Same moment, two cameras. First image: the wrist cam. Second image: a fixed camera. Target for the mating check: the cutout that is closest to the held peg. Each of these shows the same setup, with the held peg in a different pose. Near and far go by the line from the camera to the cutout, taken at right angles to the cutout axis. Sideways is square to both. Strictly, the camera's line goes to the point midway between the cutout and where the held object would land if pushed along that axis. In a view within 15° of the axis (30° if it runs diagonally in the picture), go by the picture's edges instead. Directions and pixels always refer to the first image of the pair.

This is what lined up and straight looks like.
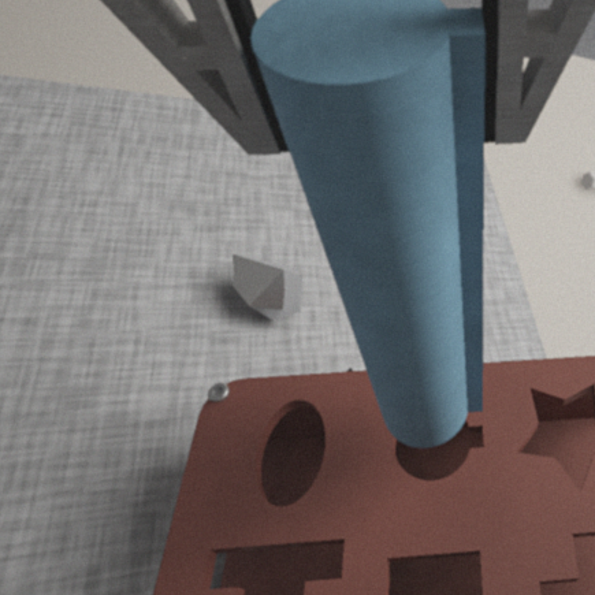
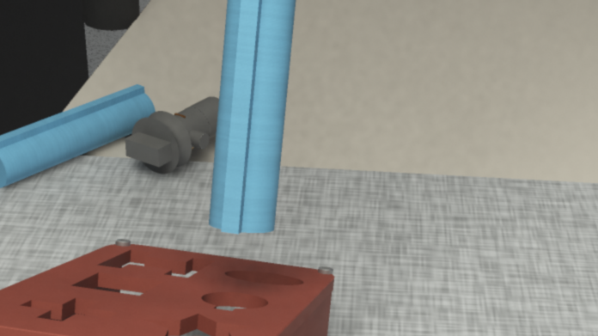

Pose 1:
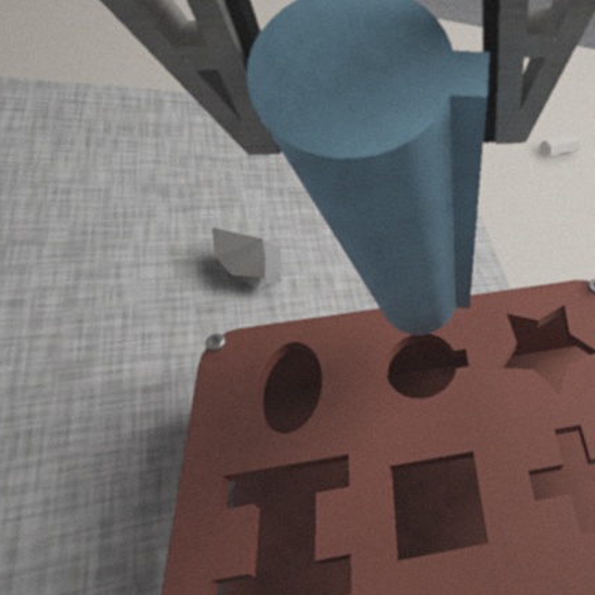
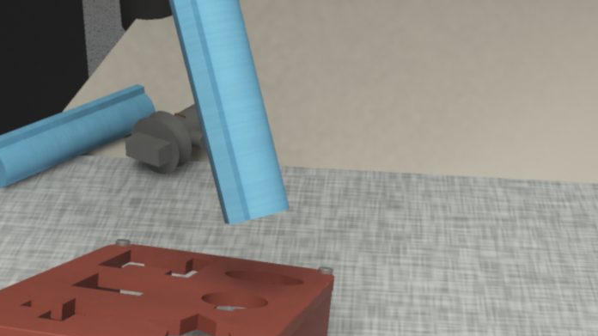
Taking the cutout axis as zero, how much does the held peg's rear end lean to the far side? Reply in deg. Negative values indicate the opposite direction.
-20

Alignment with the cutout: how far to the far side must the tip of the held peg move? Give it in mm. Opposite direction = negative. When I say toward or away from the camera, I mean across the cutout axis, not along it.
-6
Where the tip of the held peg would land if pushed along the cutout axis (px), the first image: (427, 347)

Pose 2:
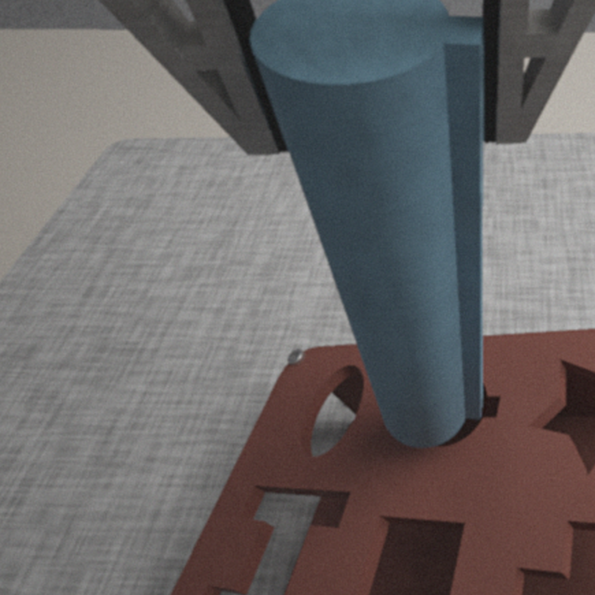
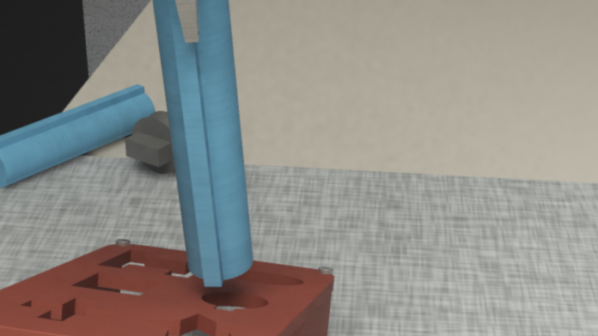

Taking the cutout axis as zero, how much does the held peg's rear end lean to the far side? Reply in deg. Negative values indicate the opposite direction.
-21

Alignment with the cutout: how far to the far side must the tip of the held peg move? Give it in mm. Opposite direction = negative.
5
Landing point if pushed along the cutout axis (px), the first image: (445, 427)
